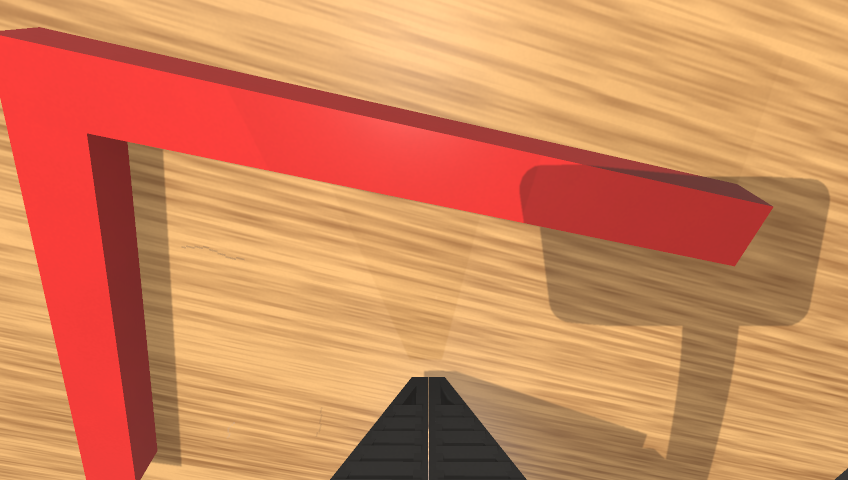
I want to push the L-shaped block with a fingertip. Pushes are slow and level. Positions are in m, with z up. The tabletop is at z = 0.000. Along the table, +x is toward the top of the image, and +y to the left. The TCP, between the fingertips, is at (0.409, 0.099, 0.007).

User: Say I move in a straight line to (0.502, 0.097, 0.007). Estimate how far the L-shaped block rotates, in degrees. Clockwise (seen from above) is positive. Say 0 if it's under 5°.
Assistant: -18

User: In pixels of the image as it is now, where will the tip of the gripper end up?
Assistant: (440, 74)

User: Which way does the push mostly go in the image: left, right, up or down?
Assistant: up

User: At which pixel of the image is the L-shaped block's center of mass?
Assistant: (259, 238)

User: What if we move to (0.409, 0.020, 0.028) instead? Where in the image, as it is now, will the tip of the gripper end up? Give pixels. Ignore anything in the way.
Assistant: (721, 454)
